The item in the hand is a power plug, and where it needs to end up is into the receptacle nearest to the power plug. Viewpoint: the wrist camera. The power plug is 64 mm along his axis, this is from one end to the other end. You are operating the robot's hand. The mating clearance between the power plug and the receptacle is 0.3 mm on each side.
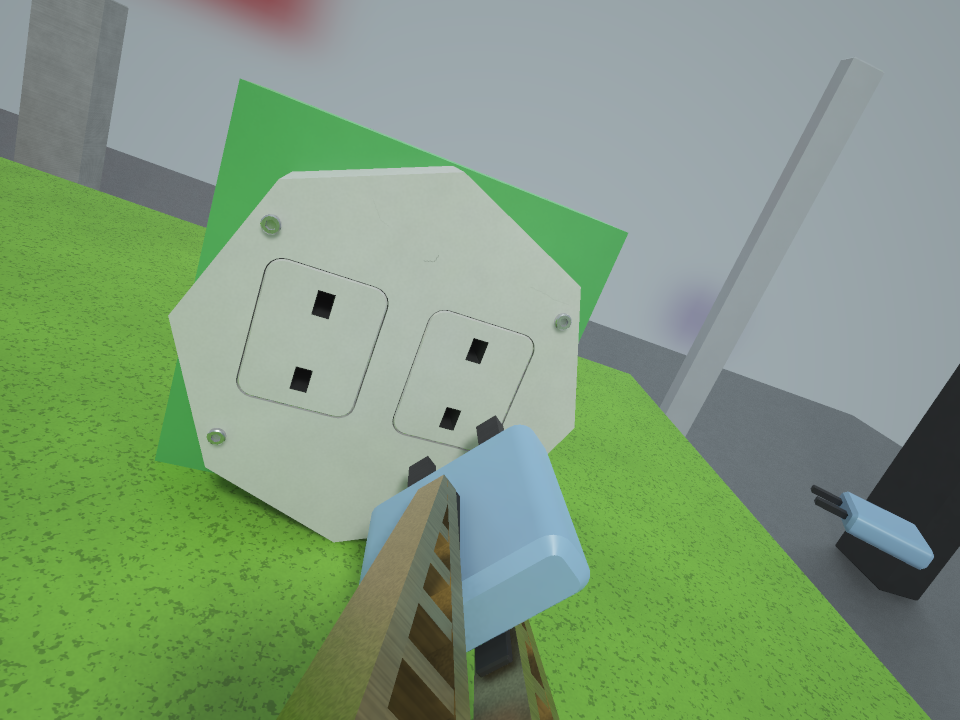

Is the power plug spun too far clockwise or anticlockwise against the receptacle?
clockwise

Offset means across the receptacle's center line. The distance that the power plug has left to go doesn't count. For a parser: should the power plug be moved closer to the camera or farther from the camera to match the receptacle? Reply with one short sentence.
It should be moved closer to the camera.

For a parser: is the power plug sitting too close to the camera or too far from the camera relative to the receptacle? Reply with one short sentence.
It is too far from the camera.

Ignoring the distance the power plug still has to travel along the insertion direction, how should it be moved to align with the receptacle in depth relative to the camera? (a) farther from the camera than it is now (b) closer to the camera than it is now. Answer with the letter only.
b

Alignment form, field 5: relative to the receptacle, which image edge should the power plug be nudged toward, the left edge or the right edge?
Right edge

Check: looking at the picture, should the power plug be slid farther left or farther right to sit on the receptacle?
Farther right

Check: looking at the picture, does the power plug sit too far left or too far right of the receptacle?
Too far left

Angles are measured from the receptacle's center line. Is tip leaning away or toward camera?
away

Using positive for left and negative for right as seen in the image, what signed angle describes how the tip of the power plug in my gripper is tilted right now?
-5°

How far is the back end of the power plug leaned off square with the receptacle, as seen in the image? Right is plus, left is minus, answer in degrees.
-5°

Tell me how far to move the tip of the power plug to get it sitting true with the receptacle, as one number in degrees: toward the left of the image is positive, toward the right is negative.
5°
